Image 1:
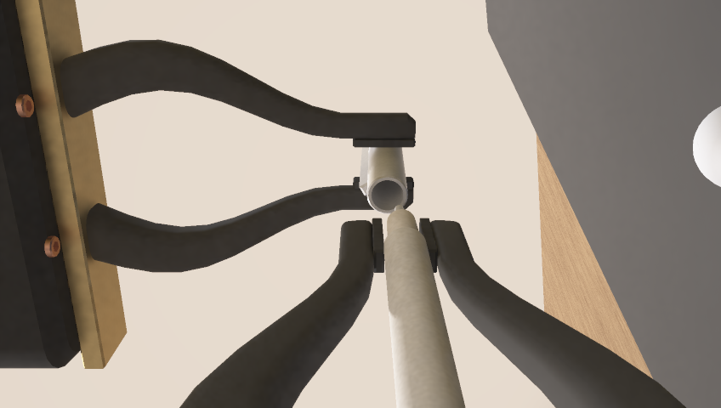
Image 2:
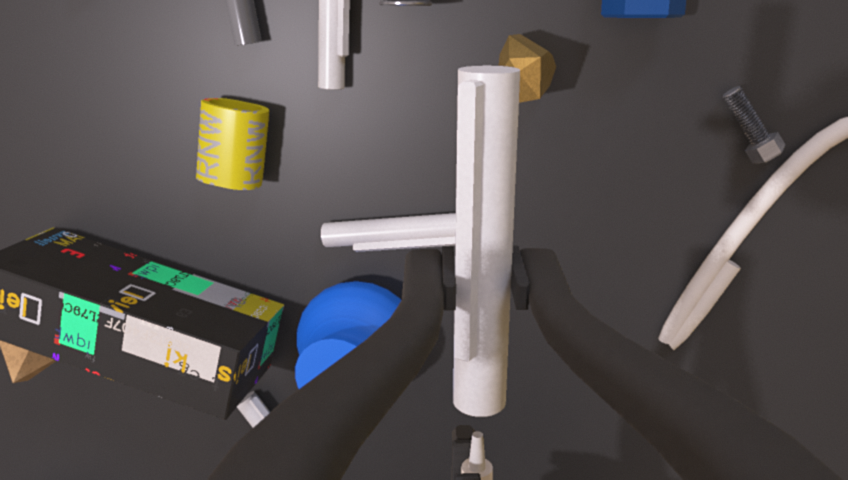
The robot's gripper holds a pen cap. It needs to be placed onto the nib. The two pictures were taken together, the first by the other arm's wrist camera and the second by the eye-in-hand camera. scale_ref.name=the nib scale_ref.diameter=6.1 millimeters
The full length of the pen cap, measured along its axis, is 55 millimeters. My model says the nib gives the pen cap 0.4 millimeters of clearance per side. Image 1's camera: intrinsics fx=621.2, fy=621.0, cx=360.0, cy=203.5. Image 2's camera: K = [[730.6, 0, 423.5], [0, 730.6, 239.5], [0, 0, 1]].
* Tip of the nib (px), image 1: (399, 209)
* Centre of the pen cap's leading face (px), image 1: (387, 195)
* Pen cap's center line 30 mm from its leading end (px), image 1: (385, 154)
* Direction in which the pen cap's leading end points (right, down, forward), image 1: [-0.02, 0.37, -0.93]
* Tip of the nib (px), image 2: (477, 434)
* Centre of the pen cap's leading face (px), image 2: (479, 402)
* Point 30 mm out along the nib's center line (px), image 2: (480, 279)
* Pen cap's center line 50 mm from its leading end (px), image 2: (488, 106)
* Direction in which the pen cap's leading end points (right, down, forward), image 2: [0.00, 0.94, 0.35]
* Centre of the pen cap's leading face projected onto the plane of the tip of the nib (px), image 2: (478, 441)
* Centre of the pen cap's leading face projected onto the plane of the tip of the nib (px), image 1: (389, 209)
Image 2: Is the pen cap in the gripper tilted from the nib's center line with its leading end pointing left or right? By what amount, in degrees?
0 degrees
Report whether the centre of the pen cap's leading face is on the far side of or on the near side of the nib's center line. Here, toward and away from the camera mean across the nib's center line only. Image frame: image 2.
Near side
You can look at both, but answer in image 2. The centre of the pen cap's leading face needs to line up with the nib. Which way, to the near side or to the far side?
Far side
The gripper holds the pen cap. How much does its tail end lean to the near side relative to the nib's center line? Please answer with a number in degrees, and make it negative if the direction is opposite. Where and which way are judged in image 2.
-1
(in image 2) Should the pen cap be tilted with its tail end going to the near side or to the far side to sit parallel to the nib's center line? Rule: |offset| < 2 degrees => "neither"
neither
